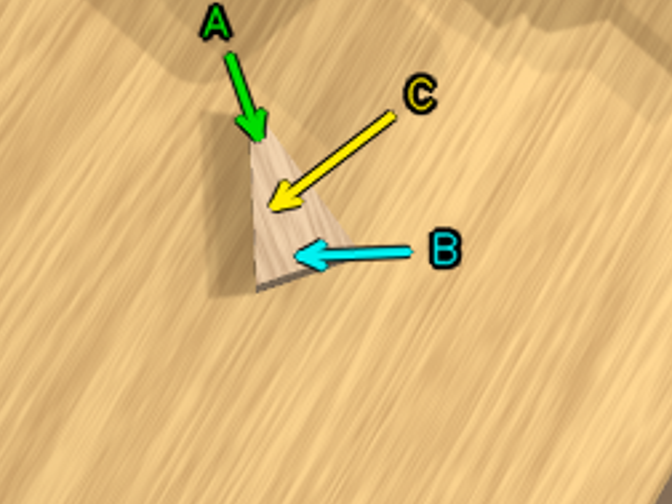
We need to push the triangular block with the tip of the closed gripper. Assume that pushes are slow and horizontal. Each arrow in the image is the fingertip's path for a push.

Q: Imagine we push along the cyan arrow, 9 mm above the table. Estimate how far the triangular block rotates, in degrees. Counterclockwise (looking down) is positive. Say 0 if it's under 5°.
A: -21
